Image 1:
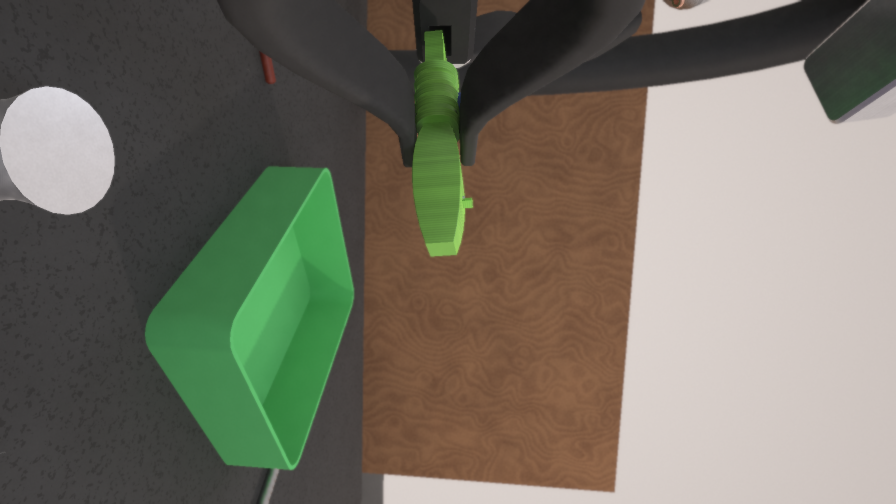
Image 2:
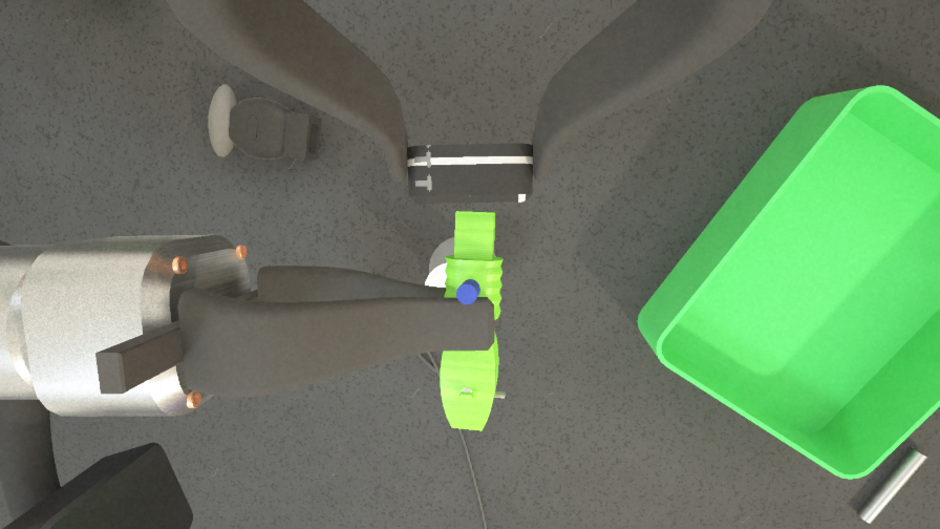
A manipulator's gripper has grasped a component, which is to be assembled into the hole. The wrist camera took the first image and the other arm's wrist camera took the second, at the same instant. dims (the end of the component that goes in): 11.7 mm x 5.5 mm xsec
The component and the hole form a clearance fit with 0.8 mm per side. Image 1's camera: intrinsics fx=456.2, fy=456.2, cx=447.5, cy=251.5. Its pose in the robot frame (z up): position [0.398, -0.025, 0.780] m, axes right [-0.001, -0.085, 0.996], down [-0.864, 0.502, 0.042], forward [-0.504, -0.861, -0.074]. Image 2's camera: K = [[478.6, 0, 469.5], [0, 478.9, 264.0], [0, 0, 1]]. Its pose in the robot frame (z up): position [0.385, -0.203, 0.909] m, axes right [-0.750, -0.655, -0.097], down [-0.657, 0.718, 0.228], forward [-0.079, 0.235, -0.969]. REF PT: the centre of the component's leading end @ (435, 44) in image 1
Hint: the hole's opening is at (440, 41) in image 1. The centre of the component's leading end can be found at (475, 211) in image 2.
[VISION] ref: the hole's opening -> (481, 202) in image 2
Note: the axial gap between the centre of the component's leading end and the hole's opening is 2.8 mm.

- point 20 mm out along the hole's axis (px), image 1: (442, 94)
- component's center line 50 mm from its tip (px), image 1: (439, 185)
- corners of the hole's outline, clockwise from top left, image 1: (428, 25), (451, 25), (451, 56), (430, 56)
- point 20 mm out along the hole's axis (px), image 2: (482, 267)
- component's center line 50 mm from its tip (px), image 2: (470, 368)
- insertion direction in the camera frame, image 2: [-0.02, -0.99, -0.14]
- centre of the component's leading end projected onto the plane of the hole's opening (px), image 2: (475, 202)
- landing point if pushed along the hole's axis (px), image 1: (435, 37)
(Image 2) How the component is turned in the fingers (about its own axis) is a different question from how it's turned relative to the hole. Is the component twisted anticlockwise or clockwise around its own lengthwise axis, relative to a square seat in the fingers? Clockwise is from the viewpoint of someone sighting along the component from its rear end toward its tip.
anticlockwise
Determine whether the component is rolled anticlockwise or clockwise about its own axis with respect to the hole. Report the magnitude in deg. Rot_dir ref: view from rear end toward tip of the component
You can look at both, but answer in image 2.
anticlockwise, 6°
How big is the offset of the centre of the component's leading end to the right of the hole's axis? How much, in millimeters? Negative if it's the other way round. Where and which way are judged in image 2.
-1.8
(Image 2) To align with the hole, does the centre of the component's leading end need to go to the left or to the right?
right
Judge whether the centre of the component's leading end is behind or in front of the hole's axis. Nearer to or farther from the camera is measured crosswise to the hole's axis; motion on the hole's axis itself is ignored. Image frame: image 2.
behind
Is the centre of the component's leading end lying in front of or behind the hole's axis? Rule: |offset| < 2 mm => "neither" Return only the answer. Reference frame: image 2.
neither
